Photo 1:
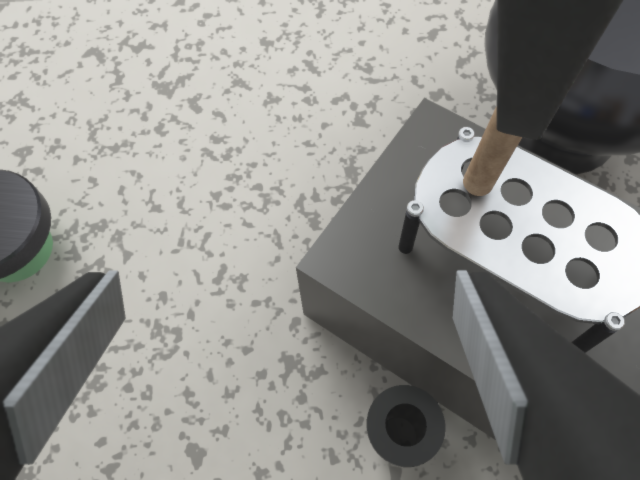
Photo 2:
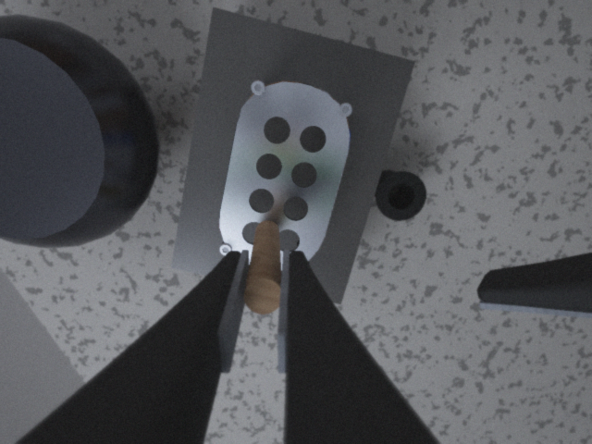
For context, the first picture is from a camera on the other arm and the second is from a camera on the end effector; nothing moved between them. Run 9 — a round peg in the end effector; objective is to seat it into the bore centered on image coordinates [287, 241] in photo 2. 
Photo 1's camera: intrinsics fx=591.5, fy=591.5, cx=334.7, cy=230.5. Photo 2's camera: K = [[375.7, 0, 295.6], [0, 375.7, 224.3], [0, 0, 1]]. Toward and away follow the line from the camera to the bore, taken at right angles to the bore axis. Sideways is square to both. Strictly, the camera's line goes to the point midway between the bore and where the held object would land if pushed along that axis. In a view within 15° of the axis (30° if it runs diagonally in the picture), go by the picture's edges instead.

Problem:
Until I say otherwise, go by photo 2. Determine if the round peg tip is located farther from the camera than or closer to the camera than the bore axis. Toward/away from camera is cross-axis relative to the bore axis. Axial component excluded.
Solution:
closer
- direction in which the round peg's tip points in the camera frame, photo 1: [-0.02, 0.39, 0.92]
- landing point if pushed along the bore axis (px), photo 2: (267, 230)
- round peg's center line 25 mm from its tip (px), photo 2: (266, 251)
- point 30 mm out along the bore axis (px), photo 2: (286, 270)
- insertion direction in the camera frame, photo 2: [-0.01, -0.28, 0.96]
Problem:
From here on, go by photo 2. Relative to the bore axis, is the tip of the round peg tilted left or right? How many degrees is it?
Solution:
2.5° left
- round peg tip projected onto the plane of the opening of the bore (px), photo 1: (476, 186)
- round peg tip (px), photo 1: (478, 182)
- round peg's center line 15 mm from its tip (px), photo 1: (491, 157)
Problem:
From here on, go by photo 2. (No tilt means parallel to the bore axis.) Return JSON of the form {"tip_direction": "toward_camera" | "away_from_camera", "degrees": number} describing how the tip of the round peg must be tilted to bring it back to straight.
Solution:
{"tip_direction": "toward_camera", "degrees": 2.6}
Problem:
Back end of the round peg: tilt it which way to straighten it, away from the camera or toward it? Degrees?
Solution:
Away from the camera, 2.6°
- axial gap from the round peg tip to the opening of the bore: 2 mm
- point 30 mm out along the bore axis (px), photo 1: (476, 146)
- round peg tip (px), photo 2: (267, 231)
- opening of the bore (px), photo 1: (455, 202)
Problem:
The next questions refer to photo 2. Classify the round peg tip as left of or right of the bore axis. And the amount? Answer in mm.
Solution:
9 mm left
